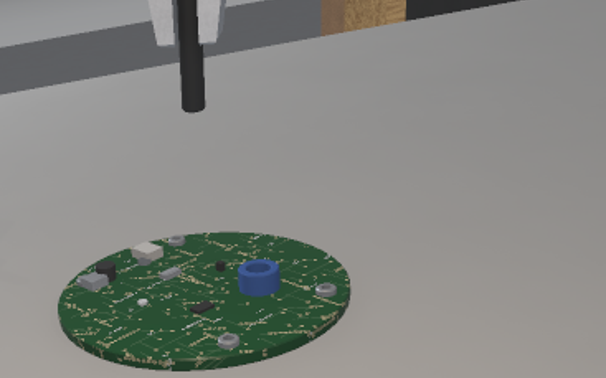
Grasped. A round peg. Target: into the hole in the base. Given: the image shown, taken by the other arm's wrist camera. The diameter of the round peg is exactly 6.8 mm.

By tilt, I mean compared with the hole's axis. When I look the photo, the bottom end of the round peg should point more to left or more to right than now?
right
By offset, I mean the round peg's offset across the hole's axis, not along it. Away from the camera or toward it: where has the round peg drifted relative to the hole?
Toward it
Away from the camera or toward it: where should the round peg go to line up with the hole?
Away from it
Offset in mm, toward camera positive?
27 mm
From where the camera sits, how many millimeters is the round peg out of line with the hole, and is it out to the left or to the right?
17 mm, to the left
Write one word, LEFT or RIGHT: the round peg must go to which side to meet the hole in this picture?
RIGHT
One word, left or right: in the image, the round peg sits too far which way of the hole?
left
